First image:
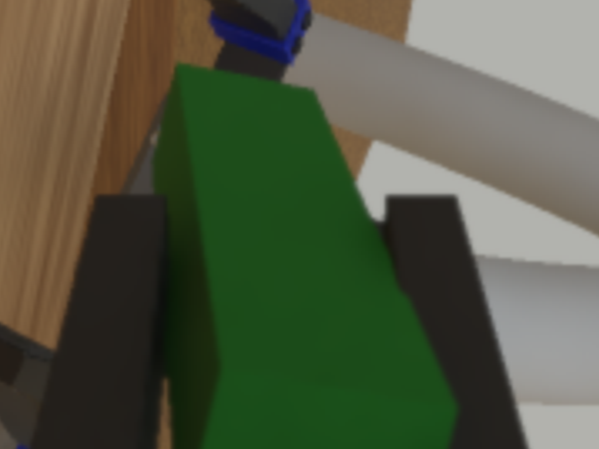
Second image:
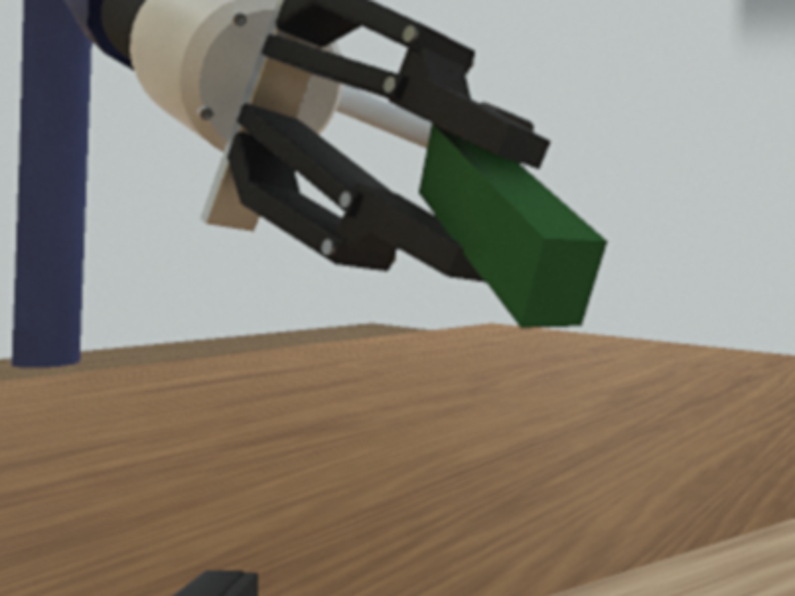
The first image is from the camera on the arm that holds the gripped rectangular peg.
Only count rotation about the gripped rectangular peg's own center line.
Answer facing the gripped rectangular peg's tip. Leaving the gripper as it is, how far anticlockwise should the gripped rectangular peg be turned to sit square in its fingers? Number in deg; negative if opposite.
-14
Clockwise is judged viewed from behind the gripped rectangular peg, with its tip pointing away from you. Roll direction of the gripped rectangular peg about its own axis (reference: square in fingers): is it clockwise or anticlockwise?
Clockwise
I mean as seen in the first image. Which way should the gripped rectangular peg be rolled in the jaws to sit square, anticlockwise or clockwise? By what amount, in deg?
14° anticlockwise
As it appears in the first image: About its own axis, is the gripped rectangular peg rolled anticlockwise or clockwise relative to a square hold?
Clockwise
